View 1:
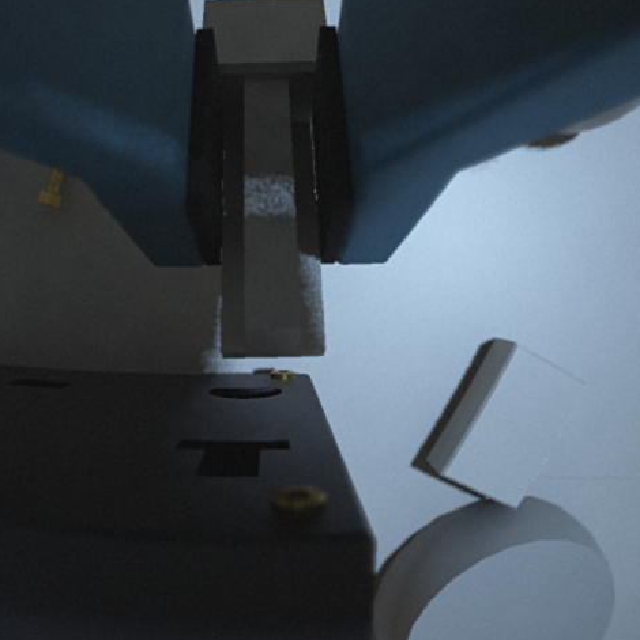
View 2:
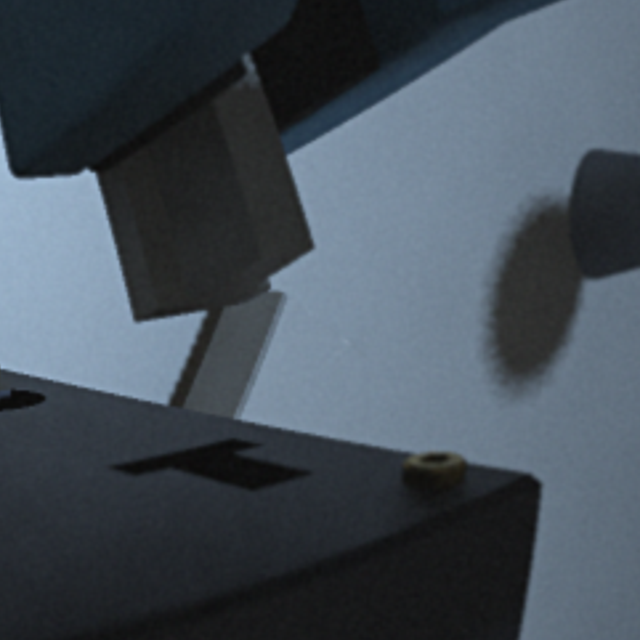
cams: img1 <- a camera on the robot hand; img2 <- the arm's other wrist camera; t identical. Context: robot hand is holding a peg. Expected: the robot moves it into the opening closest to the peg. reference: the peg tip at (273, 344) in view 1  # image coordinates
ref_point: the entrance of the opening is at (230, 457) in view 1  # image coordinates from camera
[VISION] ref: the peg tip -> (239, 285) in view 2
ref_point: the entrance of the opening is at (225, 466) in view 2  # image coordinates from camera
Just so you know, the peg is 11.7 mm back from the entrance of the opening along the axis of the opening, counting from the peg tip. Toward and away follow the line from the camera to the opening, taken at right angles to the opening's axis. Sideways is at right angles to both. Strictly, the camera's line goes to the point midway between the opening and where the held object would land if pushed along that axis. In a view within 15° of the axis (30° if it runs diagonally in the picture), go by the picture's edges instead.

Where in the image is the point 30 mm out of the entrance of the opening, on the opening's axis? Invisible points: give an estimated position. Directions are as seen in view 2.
(214, 19)
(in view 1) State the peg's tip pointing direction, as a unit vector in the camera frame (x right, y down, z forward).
[0.01, 0.86, -0.52]
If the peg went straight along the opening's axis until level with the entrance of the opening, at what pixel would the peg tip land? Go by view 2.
(235, 446)
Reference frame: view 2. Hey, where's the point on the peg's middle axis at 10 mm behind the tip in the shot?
(202, 158)
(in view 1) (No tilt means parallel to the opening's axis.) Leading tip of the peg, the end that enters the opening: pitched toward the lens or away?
Toward the lens
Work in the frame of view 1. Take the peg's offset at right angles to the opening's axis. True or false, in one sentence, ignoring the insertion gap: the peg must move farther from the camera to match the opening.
False, it must not move farther from the camera.
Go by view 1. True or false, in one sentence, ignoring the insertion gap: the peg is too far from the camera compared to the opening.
True, it is too far from the camera.
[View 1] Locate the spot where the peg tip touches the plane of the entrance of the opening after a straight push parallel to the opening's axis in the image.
(274, 446)
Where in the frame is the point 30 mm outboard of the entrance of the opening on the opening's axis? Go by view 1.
(227, 174)
